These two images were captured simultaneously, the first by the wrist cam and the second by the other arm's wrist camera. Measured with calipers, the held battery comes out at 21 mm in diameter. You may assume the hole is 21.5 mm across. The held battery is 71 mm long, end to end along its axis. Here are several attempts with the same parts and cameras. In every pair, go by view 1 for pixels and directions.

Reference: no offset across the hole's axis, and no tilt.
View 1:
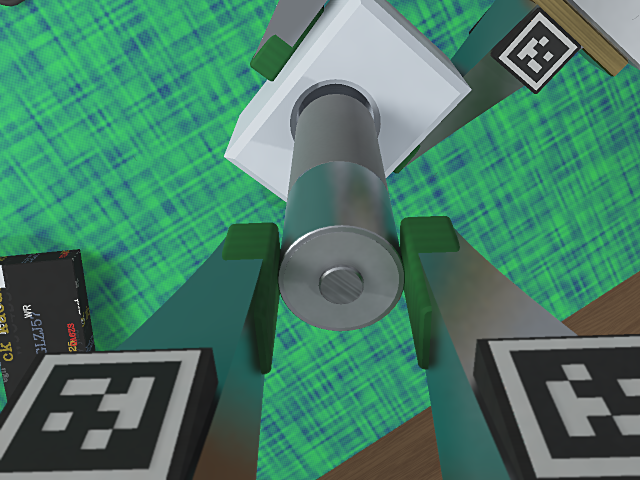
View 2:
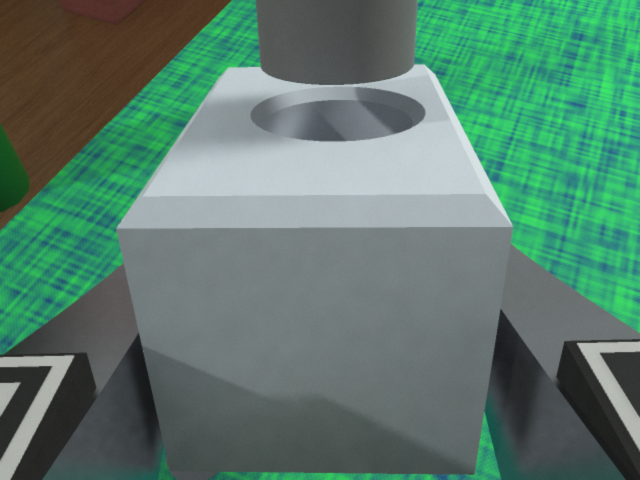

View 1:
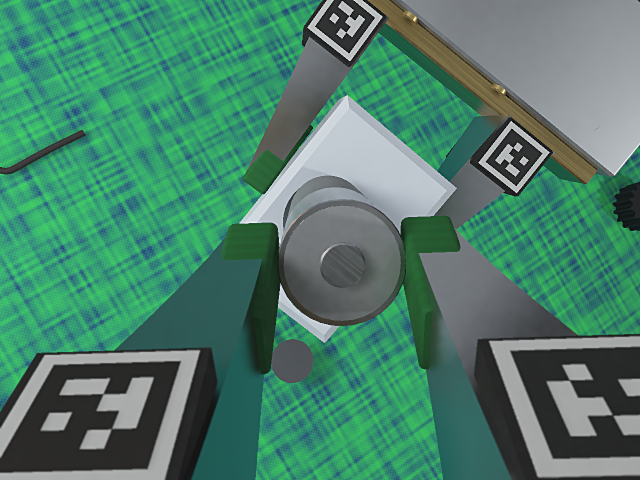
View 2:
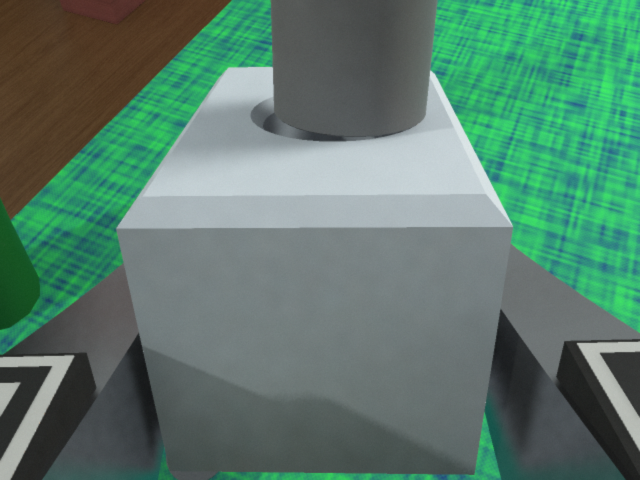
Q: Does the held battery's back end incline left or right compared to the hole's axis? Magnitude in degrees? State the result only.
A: left, 1 deg
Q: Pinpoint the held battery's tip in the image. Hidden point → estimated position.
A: (327, 213)
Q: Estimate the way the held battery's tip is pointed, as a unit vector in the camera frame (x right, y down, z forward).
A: [-0.02, -0.16, 0.99]
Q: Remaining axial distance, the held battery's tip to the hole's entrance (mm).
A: 0.5 mm

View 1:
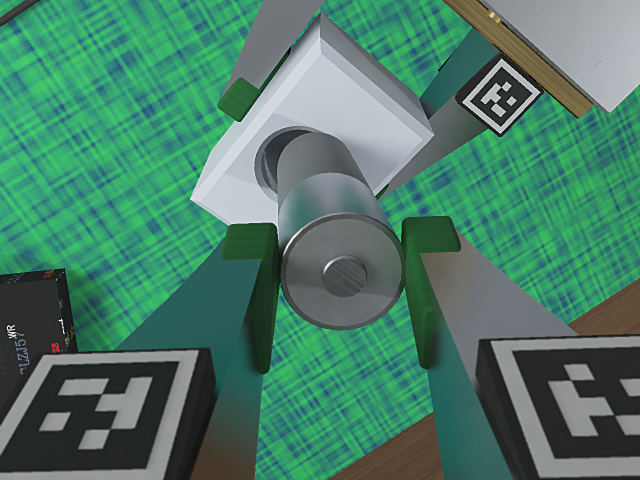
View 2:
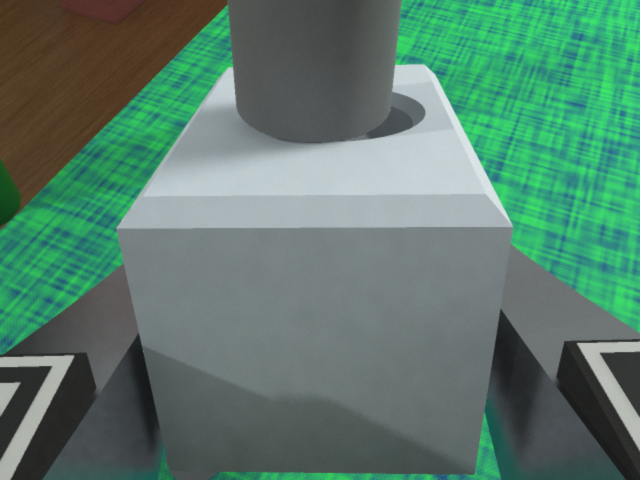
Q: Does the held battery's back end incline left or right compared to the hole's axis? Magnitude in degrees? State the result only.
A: right, 4 deg
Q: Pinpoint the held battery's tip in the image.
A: (315, 170)
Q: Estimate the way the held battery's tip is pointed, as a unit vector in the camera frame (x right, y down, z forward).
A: [-0.07, -0.35, 0.93]
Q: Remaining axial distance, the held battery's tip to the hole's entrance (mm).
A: 1.9 mm

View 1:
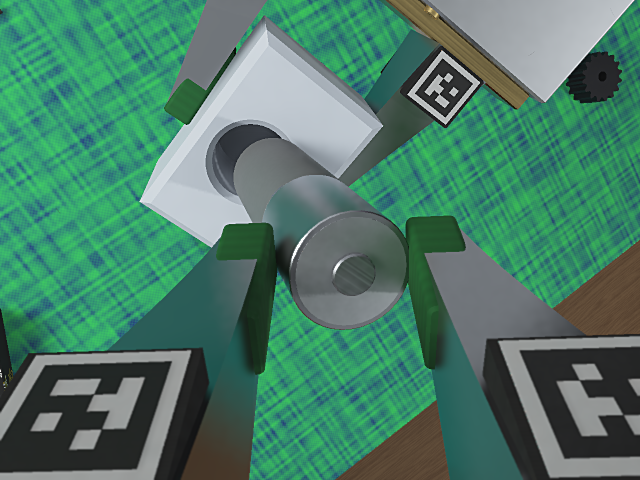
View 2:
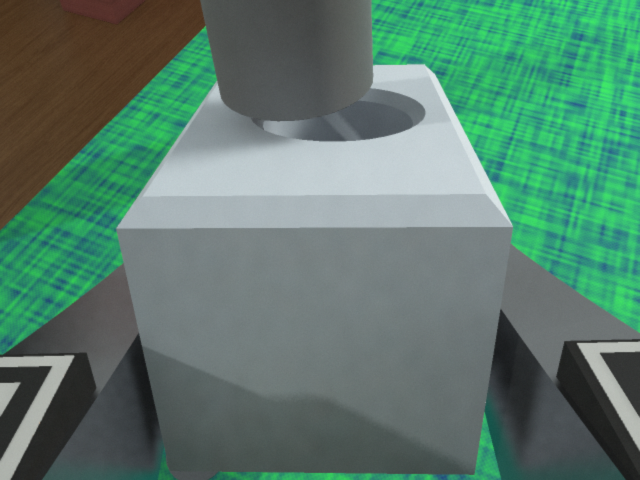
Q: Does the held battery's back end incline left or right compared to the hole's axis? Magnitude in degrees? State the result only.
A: right, 9 deg
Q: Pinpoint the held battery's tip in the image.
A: (272, 176)
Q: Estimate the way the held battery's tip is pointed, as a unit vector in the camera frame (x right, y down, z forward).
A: [-0.26, -0.32, 0.91]
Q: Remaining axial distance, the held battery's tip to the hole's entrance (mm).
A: 4.3 mm
